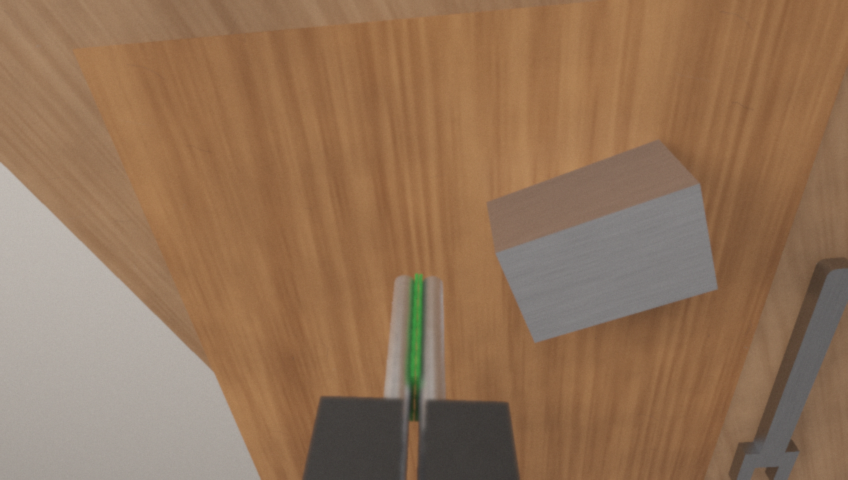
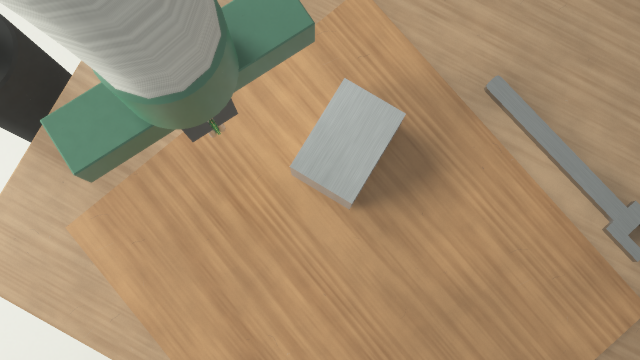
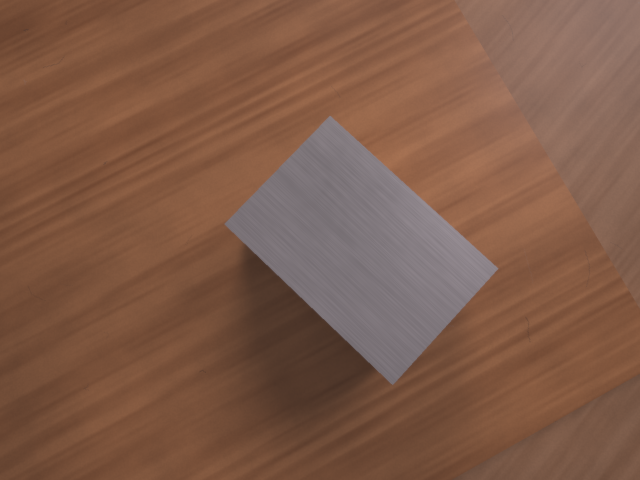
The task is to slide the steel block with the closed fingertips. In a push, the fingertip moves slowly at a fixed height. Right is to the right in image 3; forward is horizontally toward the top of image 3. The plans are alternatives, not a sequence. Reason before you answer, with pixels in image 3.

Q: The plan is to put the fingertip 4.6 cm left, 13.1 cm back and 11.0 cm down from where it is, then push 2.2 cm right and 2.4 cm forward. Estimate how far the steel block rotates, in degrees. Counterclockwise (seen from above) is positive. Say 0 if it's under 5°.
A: Center of mass: (356, 251)
Path: (282, 330) to (334, 275)
The line of the push goes through the center of mass.
That leaves almost no lever to turn it.
Answer: 0

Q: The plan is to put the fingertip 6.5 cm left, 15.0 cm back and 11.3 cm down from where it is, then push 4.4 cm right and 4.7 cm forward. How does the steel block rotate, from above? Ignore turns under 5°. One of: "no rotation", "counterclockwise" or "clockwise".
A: Center of mass: (356, 251)
Path: (238, 375) to (341, 266)
The line of the push goes through the center of mass.
That leaves almost no lever to turn it.
Answer: no rotation

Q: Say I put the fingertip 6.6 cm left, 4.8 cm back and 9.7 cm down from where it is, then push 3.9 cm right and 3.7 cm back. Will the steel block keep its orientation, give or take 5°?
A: Center of mass: (356, 251)
Path: (234, 134) to (327, 221)
The line of the push goes through the center of mass.
That leaves almost no lever to turn it.
Answer: Yes.

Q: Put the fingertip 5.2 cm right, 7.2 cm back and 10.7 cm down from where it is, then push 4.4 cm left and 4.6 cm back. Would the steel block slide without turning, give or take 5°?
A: Center of mass: (356, 251)
Path: (509, 194) to (411, 302)
Looking along the push, its line passes 3.1 cm left of the center of mass.
Pushing on the left turns it clockwise.
Answer: No
